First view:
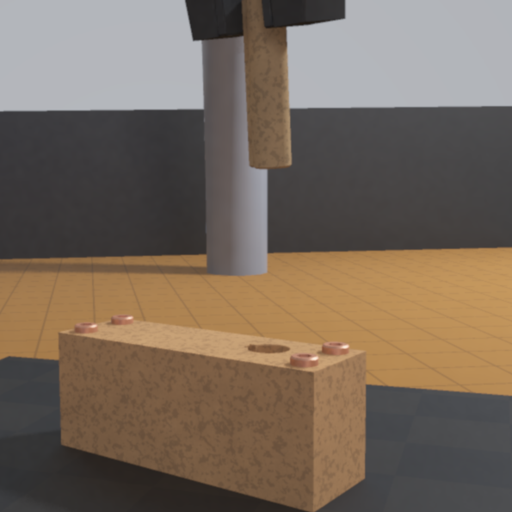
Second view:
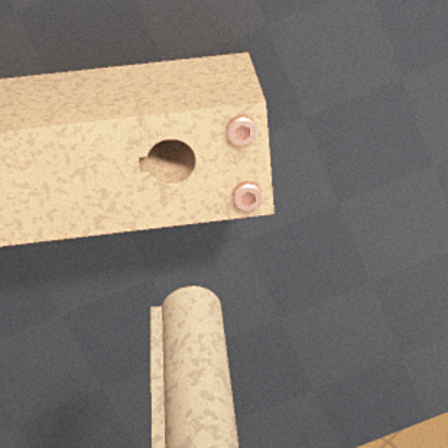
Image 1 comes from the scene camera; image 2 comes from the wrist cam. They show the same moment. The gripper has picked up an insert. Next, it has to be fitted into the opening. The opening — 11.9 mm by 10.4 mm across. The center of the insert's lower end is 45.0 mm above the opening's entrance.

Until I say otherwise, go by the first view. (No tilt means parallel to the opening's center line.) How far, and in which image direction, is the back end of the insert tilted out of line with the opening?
2° to the left
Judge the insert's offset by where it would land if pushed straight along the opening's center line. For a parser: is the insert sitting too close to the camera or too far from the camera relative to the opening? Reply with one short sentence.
It is too close to the camera.
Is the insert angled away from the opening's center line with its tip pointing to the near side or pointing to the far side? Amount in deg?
Far side, 5 deg
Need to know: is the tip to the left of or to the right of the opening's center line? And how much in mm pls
Right, 1.0 mm
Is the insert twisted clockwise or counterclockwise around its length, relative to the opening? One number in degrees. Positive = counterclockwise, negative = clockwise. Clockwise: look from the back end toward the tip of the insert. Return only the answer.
-4
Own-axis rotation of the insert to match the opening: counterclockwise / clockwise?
Counterclockwise
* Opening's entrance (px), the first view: x=268, y=348
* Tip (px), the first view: x=272, y=167
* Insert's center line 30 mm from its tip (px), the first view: x=267, y=39
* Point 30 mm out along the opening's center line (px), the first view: x=268, y=228
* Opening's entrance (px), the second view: x=170, y=162
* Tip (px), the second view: x=190, y=308
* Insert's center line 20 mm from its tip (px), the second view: x=199, y=421
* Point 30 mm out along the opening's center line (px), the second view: x=173, y=243
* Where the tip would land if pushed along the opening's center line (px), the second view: x=182, y=169
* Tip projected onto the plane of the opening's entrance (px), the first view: x=272, y=351
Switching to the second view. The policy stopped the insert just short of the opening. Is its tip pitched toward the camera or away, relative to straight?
Its tip is pitched toward the camera.
